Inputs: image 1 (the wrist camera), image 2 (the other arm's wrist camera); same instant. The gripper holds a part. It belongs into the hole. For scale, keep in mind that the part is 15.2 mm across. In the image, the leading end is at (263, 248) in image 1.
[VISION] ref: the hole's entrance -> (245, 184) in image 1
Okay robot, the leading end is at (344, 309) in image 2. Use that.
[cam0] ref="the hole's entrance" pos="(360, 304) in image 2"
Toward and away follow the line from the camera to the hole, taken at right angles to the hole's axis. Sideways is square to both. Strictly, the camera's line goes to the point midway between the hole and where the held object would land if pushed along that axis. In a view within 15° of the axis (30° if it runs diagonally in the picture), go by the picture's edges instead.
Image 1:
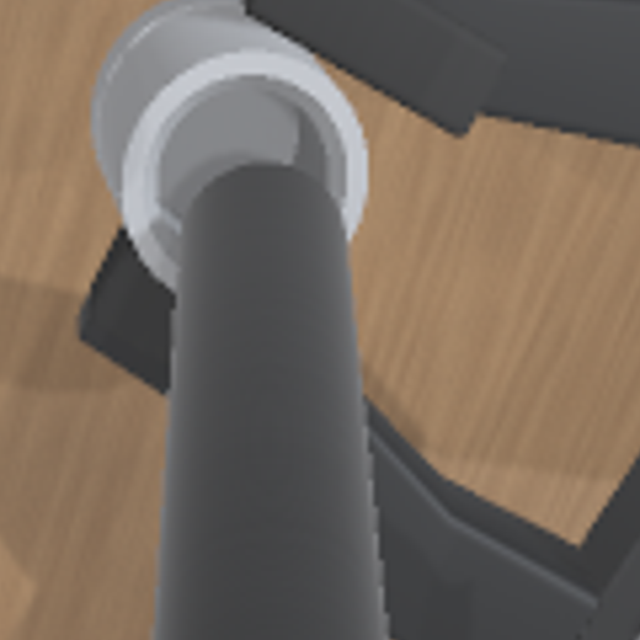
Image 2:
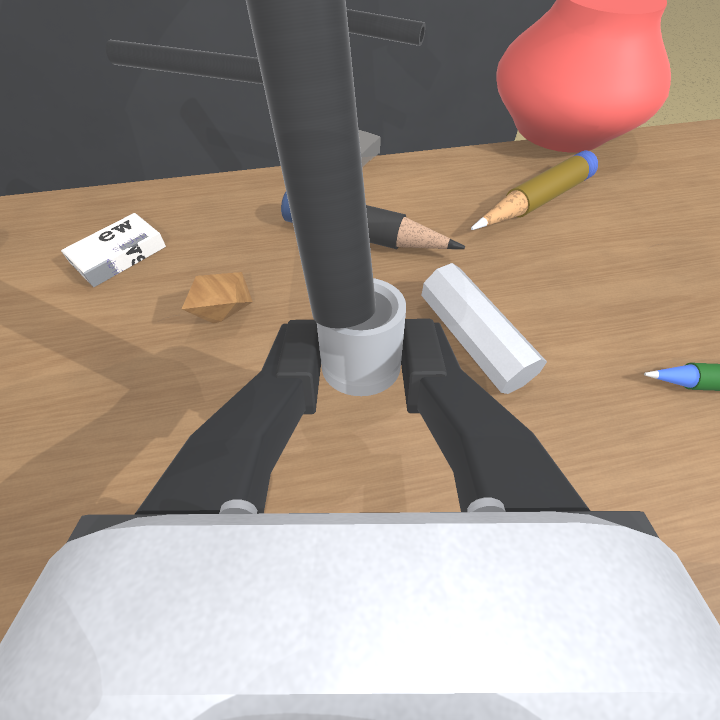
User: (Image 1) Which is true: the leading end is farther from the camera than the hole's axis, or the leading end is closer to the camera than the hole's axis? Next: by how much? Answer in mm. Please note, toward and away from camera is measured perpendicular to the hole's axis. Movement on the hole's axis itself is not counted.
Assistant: 5.2 mm farther
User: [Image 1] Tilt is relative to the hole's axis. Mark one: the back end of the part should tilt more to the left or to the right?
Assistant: right
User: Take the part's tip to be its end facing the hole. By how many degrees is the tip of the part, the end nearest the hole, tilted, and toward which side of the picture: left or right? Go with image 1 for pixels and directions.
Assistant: 9° to the right
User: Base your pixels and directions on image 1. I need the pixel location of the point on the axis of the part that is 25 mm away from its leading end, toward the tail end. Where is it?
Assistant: (264, 354)
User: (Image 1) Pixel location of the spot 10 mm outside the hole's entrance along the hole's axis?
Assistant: (266, 219)
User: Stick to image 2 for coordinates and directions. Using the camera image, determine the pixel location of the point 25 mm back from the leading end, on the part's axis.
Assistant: (327, 204)
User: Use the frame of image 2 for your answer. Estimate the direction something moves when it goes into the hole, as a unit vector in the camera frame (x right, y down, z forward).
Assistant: [0.01, 0.68, 0.73]
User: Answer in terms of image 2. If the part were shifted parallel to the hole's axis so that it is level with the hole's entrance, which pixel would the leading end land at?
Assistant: (344, 314)
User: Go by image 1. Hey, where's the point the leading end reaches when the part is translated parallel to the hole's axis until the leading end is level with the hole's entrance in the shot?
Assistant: (260, 243)
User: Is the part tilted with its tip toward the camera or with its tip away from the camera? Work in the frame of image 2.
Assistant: It's tilted 9° with its tip toward the camera.
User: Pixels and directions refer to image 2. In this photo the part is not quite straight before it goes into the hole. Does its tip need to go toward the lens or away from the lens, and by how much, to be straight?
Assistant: Away from the lens, 9°
